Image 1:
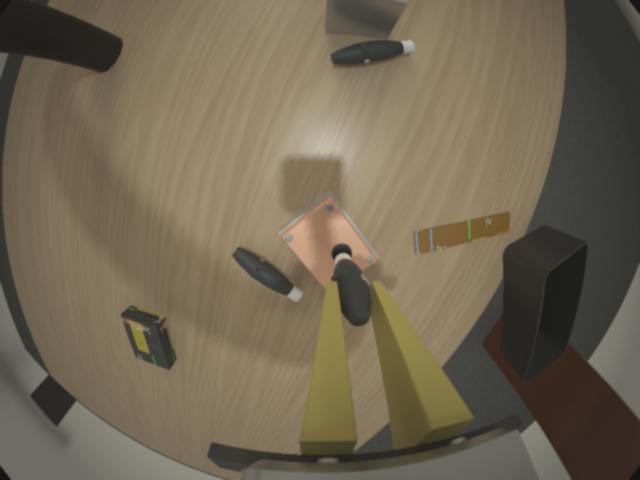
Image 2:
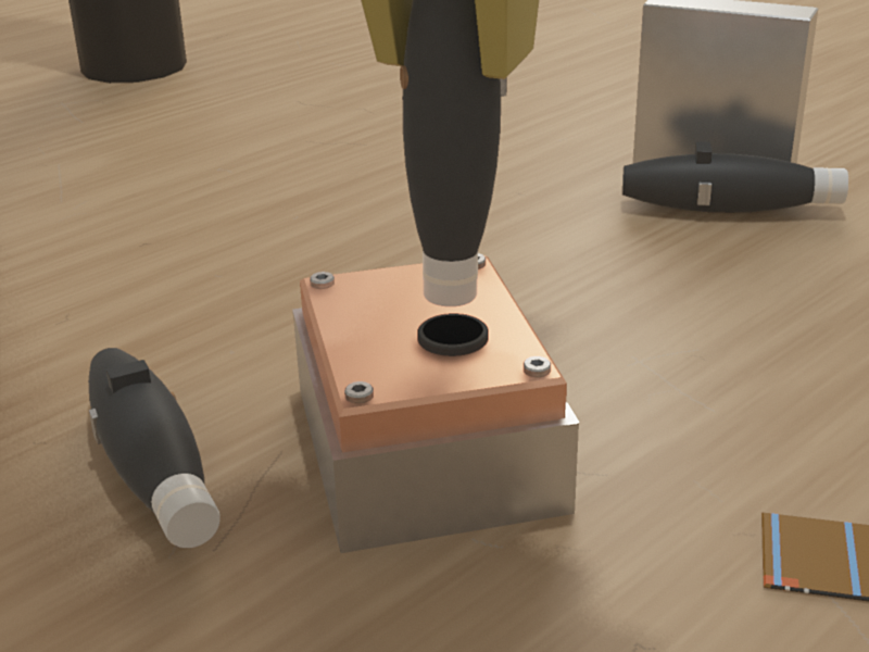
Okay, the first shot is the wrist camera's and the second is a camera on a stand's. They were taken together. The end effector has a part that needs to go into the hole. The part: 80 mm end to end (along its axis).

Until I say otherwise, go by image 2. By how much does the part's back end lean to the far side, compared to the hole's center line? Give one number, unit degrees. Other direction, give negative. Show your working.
If it were straight, the part would be seen about 62° from end-on
It's seen about 63° from end-on
Its back end leans 63 - 62 = 1° to the far side, so its tip points to the near side
=> 1

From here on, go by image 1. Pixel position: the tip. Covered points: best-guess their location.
[343, 260]

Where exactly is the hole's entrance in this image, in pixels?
[341, 254]

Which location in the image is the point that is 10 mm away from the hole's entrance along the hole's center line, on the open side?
[342, 258]

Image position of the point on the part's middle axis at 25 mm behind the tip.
[346, 273]

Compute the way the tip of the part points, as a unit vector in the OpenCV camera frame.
[-0.01, -0.27, 0.96]

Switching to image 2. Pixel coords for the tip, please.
[450, 295]

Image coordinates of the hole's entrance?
[452, 329]

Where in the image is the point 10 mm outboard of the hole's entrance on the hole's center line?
[452, 293]

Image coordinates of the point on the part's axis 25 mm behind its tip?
[450, 196]

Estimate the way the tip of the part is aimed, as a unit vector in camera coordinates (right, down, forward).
[0.00, 0.88, 0.47]

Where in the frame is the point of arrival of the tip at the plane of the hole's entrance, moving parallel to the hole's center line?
[450, 332]

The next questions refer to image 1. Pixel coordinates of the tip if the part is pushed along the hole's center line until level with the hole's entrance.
[342, 256]
